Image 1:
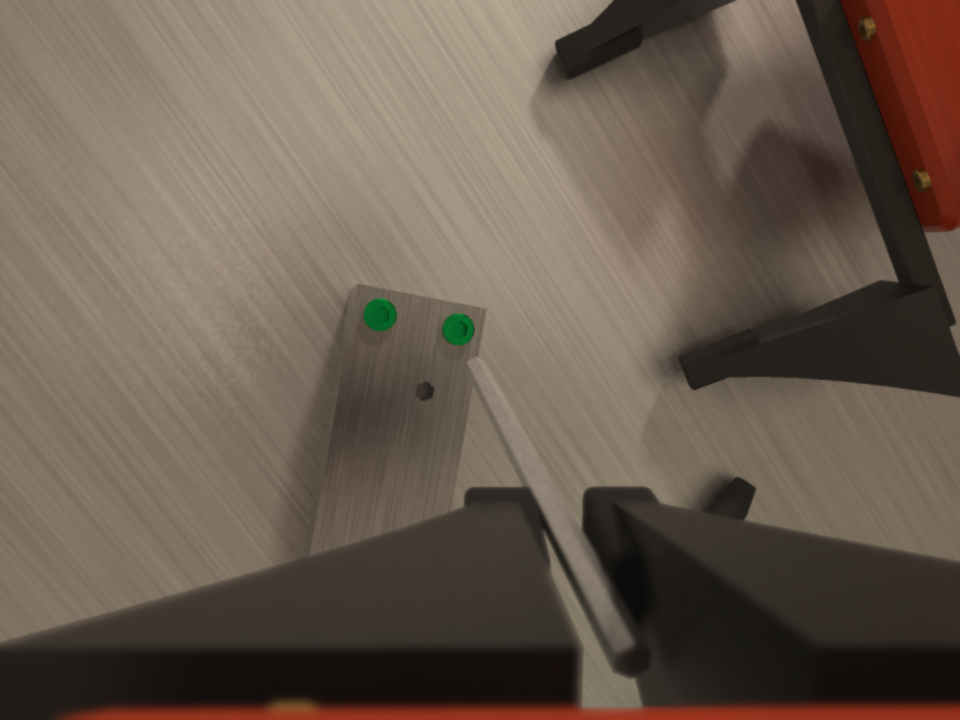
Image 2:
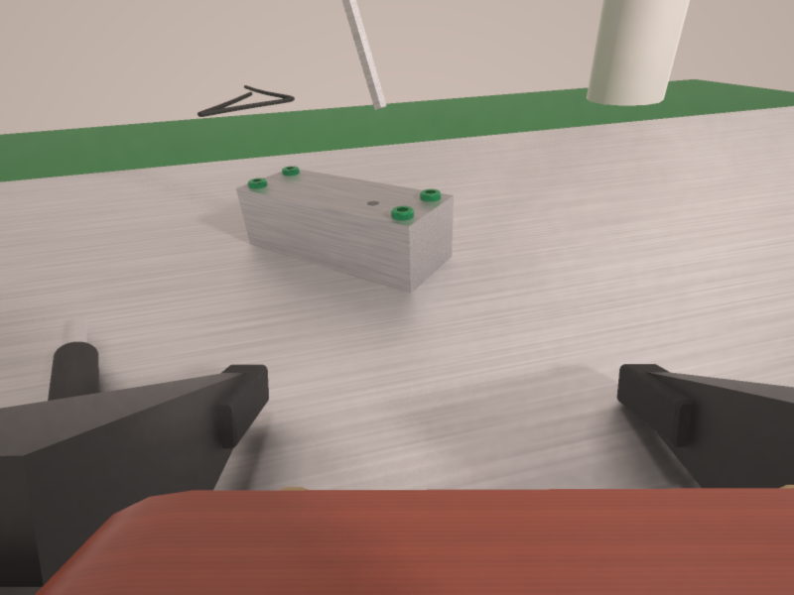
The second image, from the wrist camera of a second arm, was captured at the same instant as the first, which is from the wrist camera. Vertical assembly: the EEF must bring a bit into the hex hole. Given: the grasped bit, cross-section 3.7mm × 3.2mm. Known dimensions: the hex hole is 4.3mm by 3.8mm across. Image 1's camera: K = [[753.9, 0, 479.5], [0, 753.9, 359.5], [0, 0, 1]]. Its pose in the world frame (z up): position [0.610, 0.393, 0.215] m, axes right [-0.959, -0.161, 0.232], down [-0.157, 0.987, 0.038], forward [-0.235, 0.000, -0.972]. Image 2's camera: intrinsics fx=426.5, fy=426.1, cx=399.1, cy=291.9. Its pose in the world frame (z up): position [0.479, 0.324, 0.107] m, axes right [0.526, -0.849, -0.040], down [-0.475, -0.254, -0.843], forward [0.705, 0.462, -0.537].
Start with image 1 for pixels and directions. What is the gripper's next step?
Tilt the bit's rear end 2° to the right and 17° toward the top of the picture, pivoting on its tip. Twist it 11° clockwise, as seen from its rear end. Shift the bit 4 mm to the left and 7 mm toward the bottom of the picture. Then slide it straight in.
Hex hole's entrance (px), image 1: (424, 391)
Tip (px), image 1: (475, 366)
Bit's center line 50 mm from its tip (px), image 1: (553, 513)
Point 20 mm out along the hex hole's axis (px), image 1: (442, 399)
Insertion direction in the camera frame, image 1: [-0.23, -0.04, 0.97]
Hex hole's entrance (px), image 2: (372, 203)
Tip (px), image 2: (380, 108)
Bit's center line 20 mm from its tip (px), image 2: (356, 24)
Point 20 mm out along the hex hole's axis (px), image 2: (367, 137)
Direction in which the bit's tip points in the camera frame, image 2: [0.29, 0.88, 0.38]
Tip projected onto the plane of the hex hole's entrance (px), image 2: (386, 210)
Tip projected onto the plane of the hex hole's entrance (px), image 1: (444, 359)

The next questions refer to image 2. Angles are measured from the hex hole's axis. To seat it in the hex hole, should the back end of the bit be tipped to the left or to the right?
right

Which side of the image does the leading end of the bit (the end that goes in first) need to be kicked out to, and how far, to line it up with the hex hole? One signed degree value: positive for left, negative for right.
14°
